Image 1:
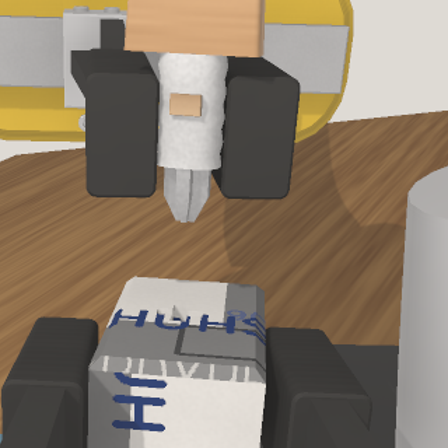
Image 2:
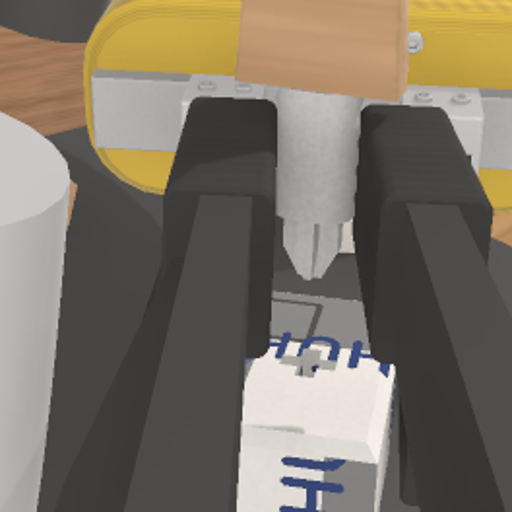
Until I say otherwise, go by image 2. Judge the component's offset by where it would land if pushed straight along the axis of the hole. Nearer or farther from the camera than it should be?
nearer
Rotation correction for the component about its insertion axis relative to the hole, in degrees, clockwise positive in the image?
-7
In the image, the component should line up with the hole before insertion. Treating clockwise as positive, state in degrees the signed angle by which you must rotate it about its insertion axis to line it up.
-7°
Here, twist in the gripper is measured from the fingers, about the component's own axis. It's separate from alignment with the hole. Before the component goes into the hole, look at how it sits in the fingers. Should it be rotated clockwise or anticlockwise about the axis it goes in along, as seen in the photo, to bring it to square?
It should be rotated anticlockwise.
